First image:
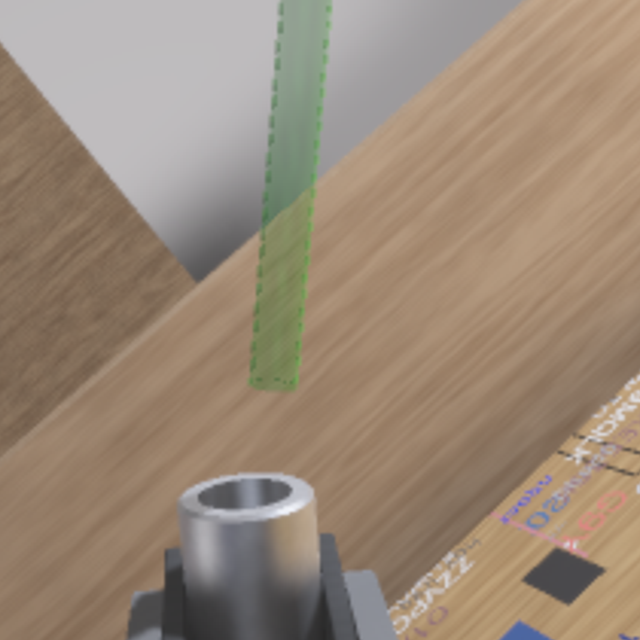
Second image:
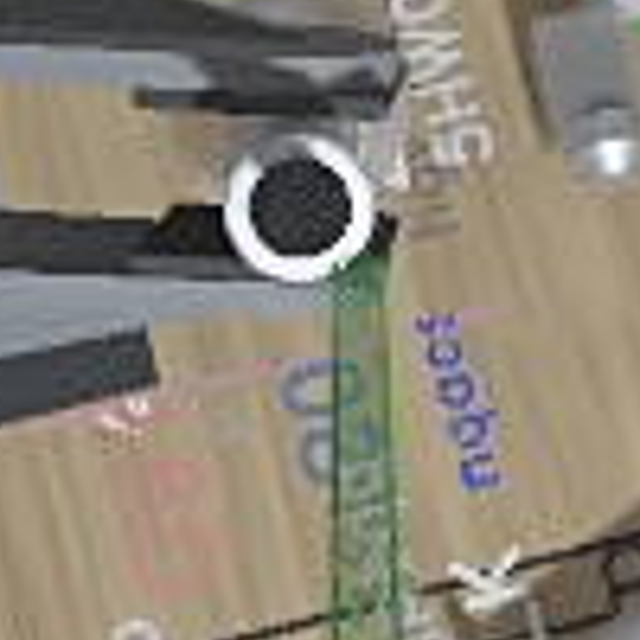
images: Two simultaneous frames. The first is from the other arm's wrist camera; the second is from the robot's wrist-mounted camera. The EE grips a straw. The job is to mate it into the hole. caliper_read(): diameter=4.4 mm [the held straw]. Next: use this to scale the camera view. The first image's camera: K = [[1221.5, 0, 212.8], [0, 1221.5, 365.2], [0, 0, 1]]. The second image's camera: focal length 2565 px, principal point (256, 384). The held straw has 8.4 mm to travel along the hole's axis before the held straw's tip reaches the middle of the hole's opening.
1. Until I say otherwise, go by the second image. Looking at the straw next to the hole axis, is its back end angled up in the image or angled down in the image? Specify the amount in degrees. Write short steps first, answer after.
Tip at (357, 276)
50 mm back along its center line: (365, 601)
If it were straight, that would be at (393, 469)
The difference has a component of 135.6 px down in the image
At about 16.34 px/mm, that's 135.6 / 16.34 = 8.3 mm
Its back end leans asin(8.3 / 50) = 10° that way, so its tip points up in the image
Answer: down, 10 degrees
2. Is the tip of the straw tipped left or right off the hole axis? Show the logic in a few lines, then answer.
Tip at (357, 276)
50 mm back along its center line: (365, 601)
If it were straight, that would be at (393, 469)
The difference has a component of 26.1 px left
At about 17.2 px/mm, that's 26.1 / 17.2 = 1.5 mm
Its back end leans asin(1.5 / 50) = 2° that way, so its tip points right
Answer: right
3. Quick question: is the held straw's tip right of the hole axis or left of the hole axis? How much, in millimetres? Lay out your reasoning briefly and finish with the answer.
Tip at (357, 276), hole at (299, 209)
Gap along the axis ≈ 8.4 mm
Pushed straight in, it lands at (353, 252)
Its miss has a component of 53.8 px right
Scale that way ≈ 12.61 px/mm
Offset = 53.8 / 12.61 = 4.3 mm
Answer: right, 4.3 mm
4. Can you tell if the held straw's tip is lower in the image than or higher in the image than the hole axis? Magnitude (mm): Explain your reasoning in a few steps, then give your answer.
Tip at (357, 276), hole at (299, 209)
Gap along the axis ≈ 8.4 mm
Pushed straight in, it lands at (353, 252)
Its miss has a component of 43.8 px down in the image
Scale that way ≈ 12.36 px/mm
Offset = 43.8 / 12.36 = 3.5 mm
Answer: lower, 3.5 mm
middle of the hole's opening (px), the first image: (244, 493)
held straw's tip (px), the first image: (273, 385)
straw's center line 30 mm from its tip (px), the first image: (302, 38)
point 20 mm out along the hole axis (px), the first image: (223, 267)
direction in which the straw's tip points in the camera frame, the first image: [-0.07, 0.97, 0.24]
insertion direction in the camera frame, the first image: [0.10, 0.97, 0.22]
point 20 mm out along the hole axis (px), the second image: (305, 264)
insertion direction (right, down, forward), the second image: [0.00, -0.26, 0.96]
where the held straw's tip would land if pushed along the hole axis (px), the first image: (280, 474)
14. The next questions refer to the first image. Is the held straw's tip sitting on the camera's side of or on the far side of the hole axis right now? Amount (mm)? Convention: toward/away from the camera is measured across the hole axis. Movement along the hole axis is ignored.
far side, 4.4 mm
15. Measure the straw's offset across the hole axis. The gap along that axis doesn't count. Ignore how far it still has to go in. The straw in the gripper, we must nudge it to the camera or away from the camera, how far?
To the camera, 4.4 mm.
